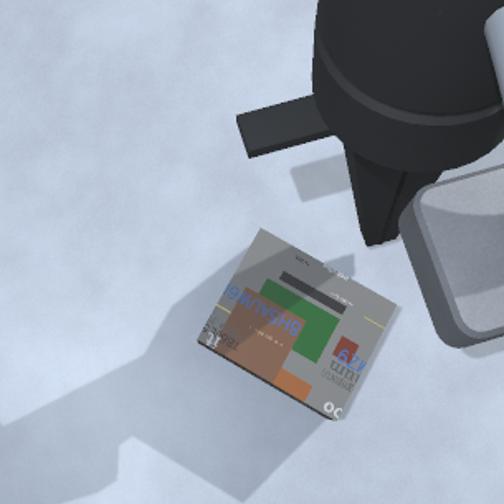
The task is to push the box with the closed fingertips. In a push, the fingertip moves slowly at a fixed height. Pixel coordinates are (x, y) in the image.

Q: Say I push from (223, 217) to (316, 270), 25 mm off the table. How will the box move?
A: It slides, and turns clockwise by about 35° (seen from above).
